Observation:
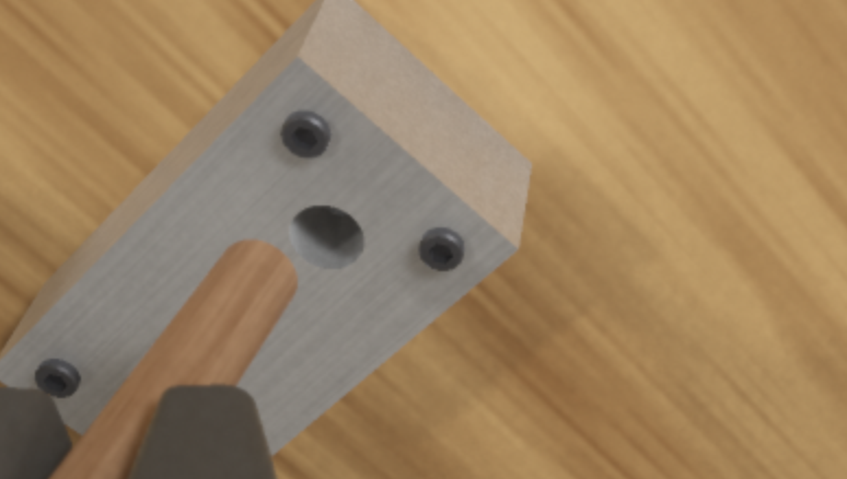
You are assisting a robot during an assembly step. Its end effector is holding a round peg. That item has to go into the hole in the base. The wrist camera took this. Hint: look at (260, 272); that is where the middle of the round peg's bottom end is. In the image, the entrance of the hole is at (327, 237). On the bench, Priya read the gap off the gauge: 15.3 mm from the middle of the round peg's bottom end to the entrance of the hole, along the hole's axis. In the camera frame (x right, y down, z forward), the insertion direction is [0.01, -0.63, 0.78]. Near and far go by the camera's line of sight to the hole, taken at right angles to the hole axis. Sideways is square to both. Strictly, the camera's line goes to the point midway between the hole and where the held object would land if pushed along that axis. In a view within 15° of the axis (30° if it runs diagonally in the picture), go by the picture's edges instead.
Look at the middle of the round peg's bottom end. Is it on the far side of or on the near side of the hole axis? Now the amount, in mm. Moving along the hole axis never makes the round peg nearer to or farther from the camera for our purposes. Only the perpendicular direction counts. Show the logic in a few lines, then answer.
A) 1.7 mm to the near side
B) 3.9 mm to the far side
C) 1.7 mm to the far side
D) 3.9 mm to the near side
Tip at (260, 272), hole at (327, 237)
Gap along the axis ≈ 15.3 mm
Pushed straight in, it lands at (295, 189)
Its miss has a component of 32.9 px to the near side
Scale that way ≈ 8.35 px/mm
Offset = 32.9 / 8.35 = 3.9 mm
Answer: D
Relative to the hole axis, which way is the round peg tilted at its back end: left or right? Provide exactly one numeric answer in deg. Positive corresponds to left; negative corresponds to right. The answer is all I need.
7
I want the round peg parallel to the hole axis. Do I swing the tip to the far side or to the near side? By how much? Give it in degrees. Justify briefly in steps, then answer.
If it were straight, the round peg would be seen about 36° from end-on
It's seen about 35° from end-on
Its back end leans 36 - 35 = 1° to the near side, so its tip points to the far side
Answer: Near side, 1°
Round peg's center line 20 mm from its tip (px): (176, 391)
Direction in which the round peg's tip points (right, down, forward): [0.11, -0.56, 0.82]
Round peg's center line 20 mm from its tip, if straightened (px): (204, 408)
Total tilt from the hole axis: 7°
